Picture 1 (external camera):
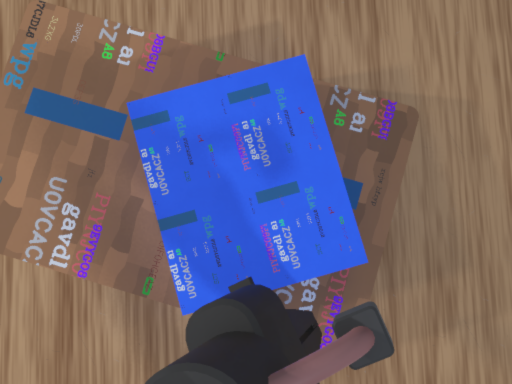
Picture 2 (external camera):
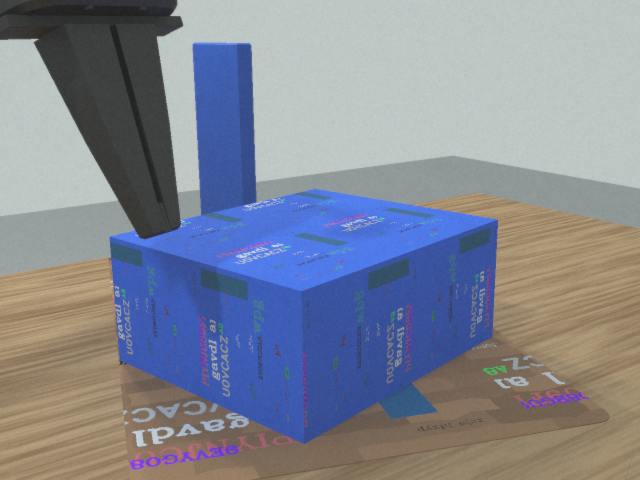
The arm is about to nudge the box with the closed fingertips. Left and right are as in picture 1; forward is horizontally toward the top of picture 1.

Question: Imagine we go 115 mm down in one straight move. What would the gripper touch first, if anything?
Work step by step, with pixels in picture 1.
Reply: Path of the gripper's tip: [311, 324] to [301, 316]
Height above the table: 110 mm to -5 mm
After 109 mm, a finger hits the table at [298, 320].
Answer: The table
